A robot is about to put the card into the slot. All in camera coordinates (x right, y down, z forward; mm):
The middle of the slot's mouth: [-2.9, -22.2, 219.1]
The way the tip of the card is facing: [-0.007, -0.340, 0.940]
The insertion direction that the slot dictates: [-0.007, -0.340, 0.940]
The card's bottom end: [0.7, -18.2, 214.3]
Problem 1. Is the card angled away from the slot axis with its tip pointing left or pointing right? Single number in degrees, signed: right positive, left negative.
0
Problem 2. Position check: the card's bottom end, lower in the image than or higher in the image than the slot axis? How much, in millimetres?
lower, 2 mm
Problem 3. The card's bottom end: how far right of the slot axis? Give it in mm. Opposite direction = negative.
4
